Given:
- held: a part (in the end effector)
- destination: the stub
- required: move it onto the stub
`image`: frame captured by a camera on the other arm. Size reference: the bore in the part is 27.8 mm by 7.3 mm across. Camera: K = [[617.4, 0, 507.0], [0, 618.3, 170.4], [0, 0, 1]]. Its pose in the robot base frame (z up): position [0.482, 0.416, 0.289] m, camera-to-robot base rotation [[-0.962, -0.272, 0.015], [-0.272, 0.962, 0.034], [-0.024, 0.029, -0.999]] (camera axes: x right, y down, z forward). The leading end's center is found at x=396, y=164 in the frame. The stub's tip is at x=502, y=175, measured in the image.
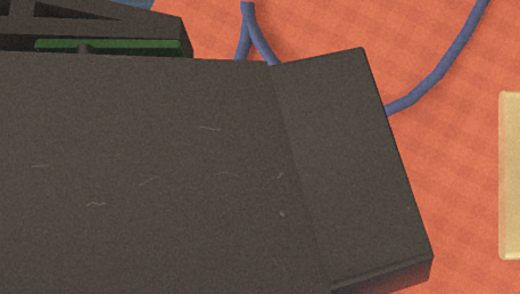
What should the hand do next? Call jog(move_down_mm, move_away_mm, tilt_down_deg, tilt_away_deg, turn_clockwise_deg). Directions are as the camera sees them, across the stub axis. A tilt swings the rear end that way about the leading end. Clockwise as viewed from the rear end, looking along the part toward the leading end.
jog(1.6, -5.6, -15, 4, 23)
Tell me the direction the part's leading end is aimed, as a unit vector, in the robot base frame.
[-0.81, -0.49, -0.32]
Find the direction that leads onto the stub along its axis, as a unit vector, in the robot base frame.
[-0.93, -0.25, -0.26]
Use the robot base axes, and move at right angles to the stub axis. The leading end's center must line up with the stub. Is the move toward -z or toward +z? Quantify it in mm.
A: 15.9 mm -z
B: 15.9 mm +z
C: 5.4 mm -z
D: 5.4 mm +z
D
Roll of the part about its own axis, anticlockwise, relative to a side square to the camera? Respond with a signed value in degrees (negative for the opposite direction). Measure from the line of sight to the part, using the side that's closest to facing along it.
23
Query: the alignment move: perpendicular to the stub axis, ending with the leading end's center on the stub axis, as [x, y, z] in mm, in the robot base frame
[-1.8, 1.0, 5.4]
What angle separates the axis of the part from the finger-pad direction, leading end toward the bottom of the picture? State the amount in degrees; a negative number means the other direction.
-12
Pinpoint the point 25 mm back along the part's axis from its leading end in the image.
x=228, y=209
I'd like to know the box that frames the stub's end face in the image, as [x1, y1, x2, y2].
[498, 91, 506, 258]
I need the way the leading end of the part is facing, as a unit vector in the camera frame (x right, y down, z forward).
[0.92, -0.26, 0.29]
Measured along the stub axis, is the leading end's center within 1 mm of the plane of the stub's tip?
no
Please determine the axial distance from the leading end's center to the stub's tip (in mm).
15.7
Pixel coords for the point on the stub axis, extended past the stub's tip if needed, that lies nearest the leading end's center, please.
x=398, y=174
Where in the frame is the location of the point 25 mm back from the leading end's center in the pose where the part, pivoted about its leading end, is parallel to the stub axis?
x=223, y=163
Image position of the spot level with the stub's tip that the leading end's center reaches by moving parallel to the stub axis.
x=494, y=164
